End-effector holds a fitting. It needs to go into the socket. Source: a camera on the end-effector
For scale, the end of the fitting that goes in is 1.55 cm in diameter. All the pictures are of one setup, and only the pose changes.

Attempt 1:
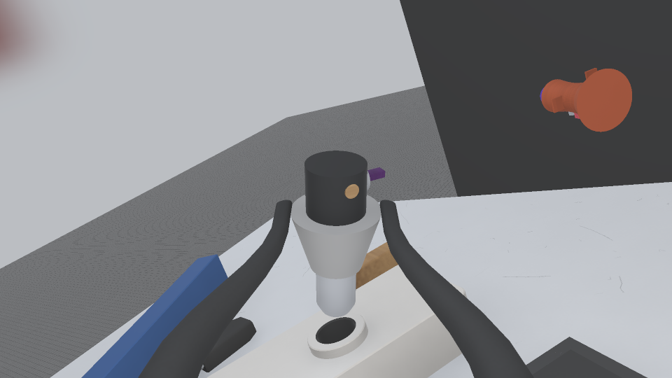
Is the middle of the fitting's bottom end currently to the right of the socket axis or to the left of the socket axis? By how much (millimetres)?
3.5 mm right
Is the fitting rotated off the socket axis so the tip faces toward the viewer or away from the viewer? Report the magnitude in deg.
15 degrees away
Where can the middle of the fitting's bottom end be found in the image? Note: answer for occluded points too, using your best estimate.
x=335, y=306

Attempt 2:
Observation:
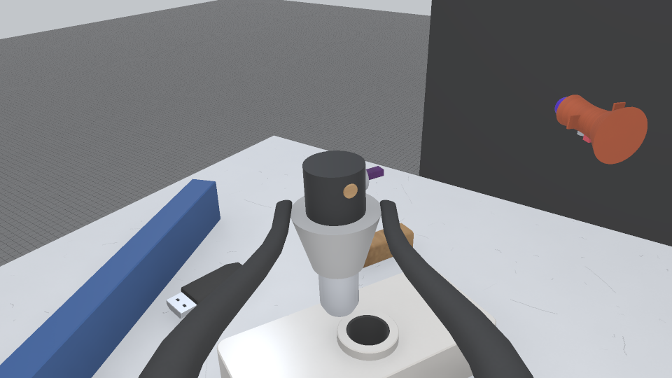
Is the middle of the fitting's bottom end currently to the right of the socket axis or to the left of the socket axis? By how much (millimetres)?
11.3 mm left
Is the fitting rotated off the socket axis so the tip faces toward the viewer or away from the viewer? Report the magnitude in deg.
0 degrees
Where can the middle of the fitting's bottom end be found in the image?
x=339, y=306

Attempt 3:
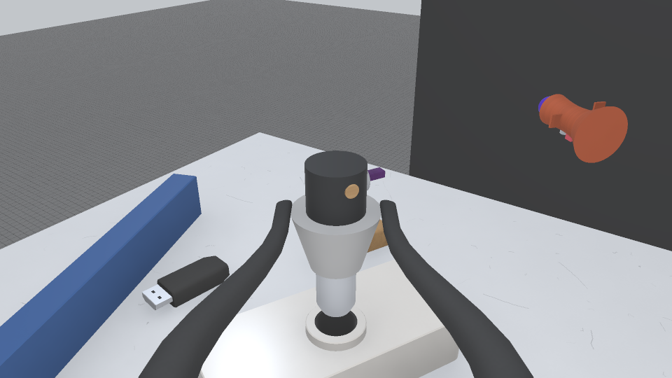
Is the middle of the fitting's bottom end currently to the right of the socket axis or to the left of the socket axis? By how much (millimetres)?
0.0 mm
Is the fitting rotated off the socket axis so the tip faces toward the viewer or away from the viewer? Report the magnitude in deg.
0 degrees
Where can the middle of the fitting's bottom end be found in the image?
x=335, y=306

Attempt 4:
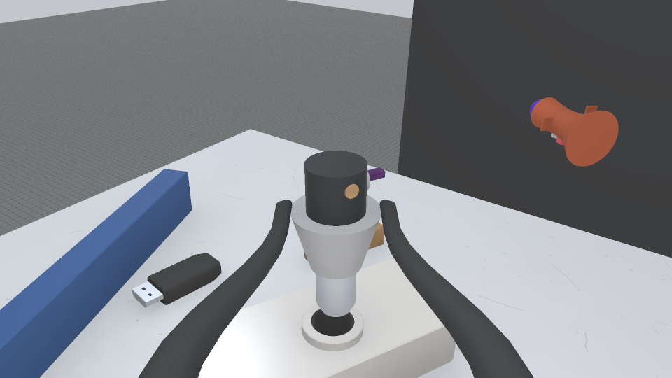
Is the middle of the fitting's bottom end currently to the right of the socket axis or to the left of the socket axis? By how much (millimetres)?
1.1 mm right
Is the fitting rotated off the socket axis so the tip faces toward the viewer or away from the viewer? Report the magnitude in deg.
0 degrees
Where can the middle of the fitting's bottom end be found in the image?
x=335, y=306

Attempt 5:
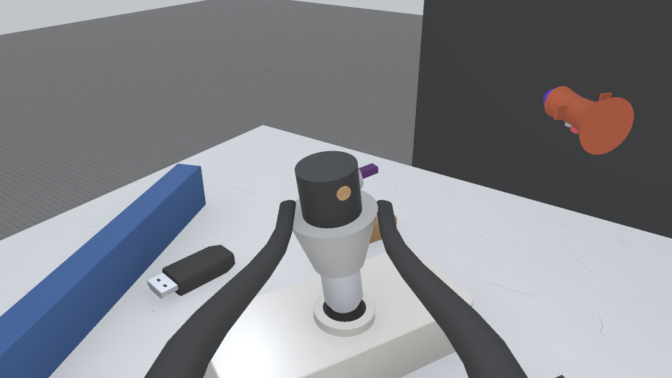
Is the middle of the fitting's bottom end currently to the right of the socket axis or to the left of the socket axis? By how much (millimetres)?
0.1 mm left
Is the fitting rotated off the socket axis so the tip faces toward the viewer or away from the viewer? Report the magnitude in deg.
3 degrees away
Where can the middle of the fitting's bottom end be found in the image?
x=344, y=302

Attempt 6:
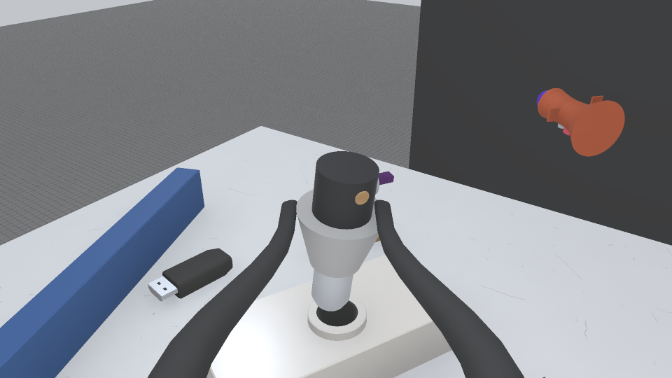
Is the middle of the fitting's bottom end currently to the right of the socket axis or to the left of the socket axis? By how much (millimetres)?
3.0 mm left
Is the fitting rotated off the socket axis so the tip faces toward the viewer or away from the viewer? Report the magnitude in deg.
4 degrees away
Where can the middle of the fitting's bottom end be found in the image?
x=329, y=300

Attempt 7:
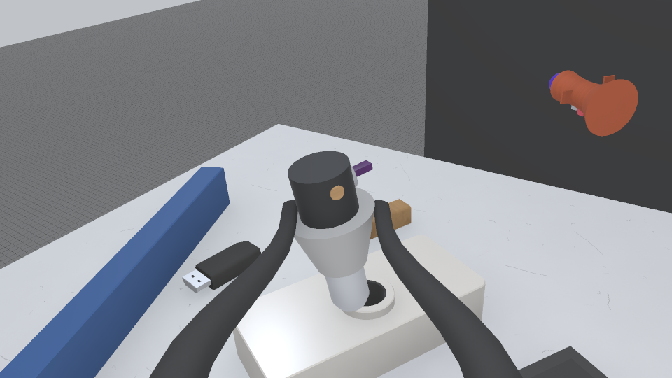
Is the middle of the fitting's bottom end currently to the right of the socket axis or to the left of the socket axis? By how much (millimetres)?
6.3 mm left
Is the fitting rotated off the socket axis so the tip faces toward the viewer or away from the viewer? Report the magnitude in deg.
3 degrees away
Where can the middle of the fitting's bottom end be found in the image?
x=351, y=300

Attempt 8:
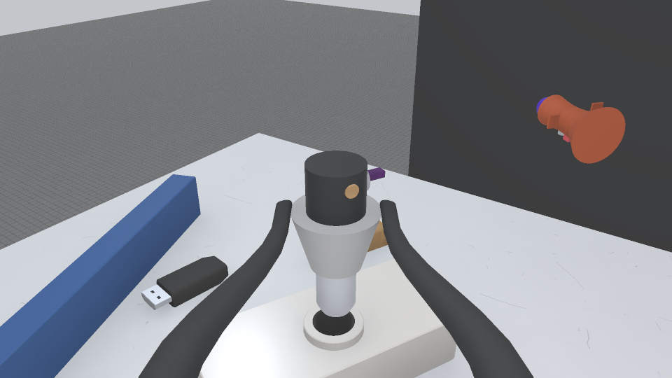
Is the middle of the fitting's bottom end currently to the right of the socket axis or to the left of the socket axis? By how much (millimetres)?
0.9 mm right
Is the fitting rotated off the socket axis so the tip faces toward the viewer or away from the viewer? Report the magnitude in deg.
0 degrees
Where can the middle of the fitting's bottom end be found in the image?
x=335, y=306
